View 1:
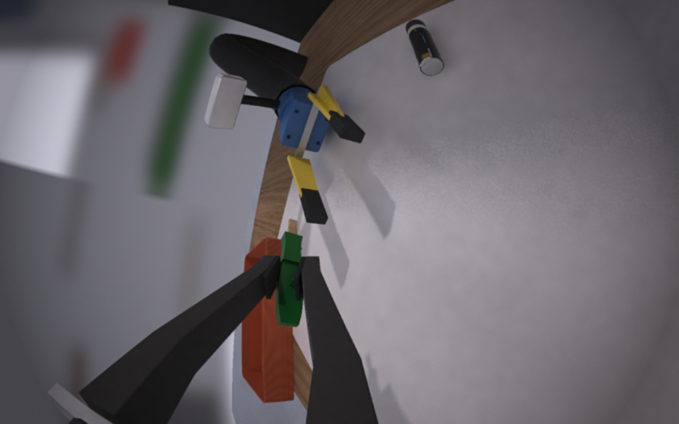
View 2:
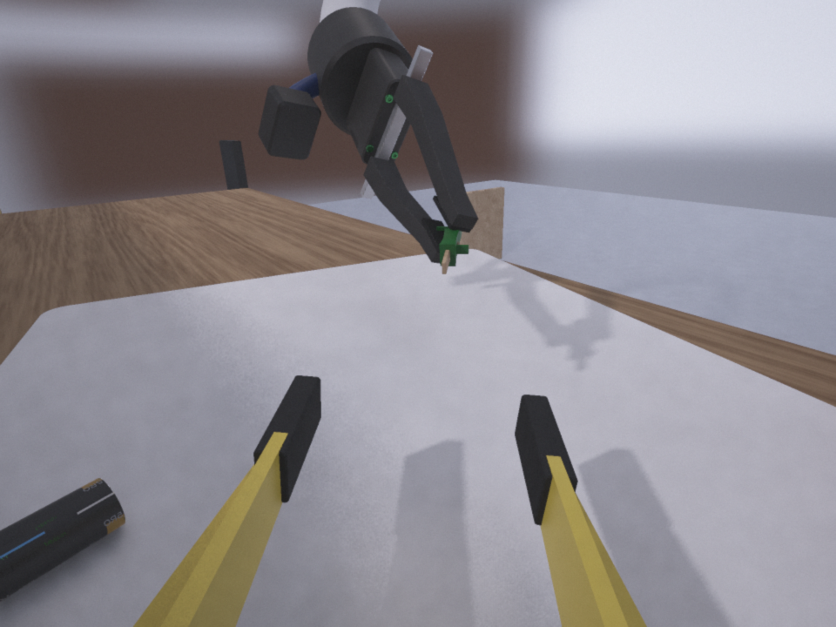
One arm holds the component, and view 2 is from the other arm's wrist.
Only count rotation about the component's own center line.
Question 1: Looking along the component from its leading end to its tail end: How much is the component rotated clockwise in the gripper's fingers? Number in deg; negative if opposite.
-29

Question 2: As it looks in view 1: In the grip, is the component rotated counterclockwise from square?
no

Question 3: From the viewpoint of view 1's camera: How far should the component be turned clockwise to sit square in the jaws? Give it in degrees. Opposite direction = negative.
-29

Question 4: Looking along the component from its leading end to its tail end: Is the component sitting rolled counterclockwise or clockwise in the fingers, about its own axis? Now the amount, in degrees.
29 deg counterclockwise
